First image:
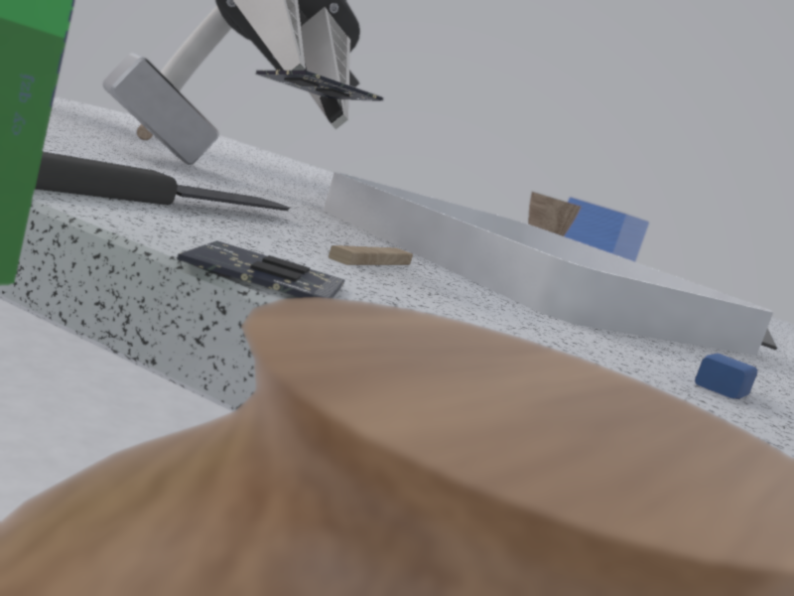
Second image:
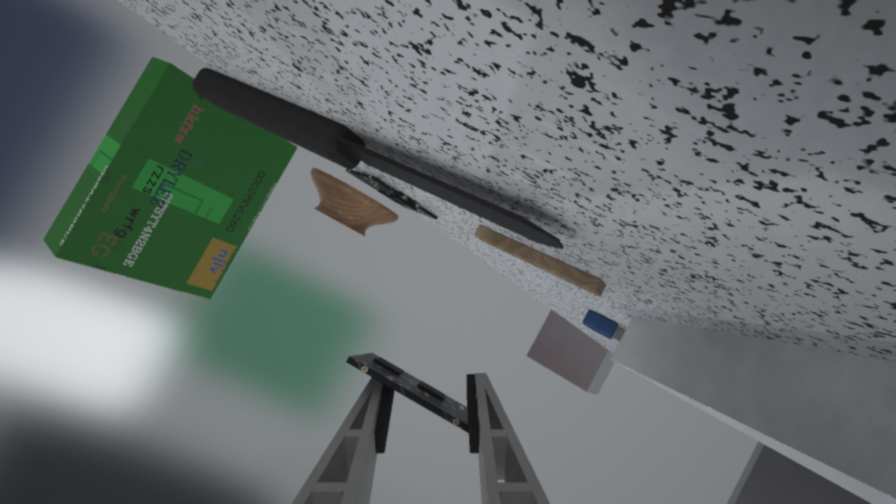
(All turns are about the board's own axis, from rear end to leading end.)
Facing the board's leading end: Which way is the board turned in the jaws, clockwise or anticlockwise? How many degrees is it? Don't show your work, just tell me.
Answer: Anticlockwise, 29°
